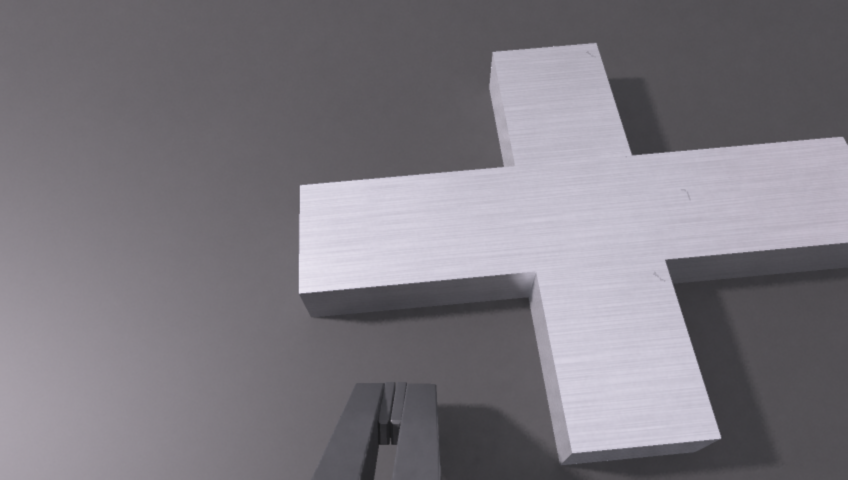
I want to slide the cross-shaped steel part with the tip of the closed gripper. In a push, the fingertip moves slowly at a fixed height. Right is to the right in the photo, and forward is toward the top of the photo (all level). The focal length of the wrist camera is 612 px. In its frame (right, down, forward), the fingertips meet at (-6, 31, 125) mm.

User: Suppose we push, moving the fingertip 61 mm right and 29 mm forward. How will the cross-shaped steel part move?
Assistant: It slides, and turns counterclockwise by about 30° (seen from above).

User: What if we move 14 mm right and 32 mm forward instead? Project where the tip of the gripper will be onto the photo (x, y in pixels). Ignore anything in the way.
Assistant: (458, 252)

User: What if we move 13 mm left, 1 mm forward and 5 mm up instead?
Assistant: (329, 380)
